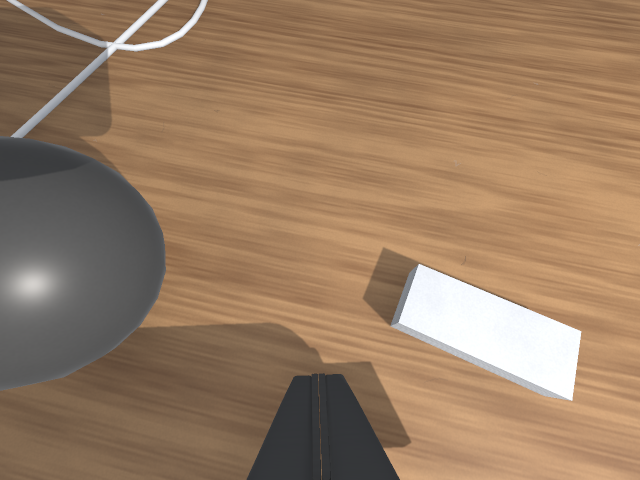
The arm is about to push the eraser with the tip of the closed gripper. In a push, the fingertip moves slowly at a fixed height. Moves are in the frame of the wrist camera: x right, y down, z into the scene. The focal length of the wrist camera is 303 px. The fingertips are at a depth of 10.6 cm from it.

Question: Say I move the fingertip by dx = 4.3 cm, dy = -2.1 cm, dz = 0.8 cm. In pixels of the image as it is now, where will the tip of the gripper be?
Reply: (431, 318)

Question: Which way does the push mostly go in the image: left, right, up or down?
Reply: right

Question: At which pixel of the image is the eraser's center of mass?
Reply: (480, 328)

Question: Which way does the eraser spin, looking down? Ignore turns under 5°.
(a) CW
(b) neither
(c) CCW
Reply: a
